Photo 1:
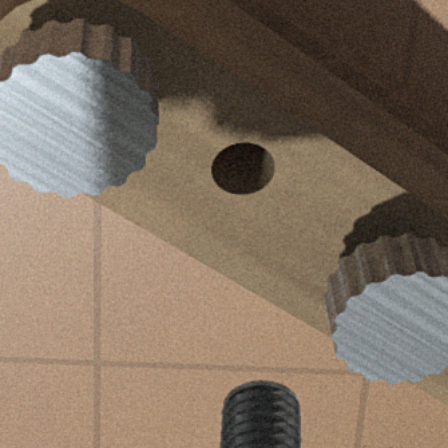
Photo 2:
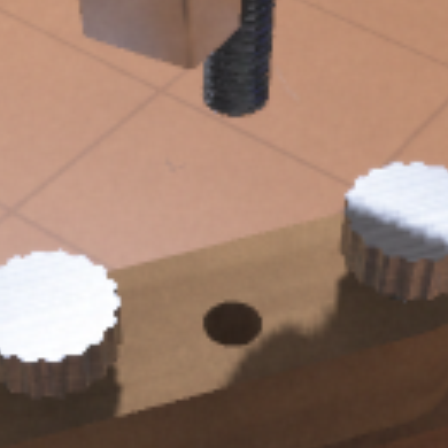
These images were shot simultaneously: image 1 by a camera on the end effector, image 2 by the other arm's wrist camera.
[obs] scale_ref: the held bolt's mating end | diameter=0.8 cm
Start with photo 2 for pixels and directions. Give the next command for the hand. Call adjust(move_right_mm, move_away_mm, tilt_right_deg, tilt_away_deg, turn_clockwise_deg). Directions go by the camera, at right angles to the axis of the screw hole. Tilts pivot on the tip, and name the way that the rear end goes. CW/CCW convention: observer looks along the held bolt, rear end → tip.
adjust(0.5, -1.3, -1, -6, 0)
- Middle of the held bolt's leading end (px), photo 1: [261, 405]
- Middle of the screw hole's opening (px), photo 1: [243, 169]
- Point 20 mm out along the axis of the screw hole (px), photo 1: [255, 271]
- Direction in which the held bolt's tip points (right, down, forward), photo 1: [-0.02, -0.52, 0.85]
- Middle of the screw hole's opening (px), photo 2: [232, 323]
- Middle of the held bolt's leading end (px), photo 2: [235, 99]
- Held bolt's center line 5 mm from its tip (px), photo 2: [237, 62]
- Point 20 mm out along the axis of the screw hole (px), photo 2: [235, 222]
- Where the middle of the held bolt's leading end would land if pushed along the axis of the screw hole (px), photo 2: [229, 316]
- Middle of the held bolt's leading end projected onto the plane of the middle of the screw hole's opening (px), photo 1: [236, 176]
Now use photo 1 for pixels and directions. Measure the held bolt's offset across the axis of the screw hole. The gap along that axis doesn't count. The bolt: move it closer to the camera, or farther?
Closer
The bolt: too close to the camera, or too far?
Too far
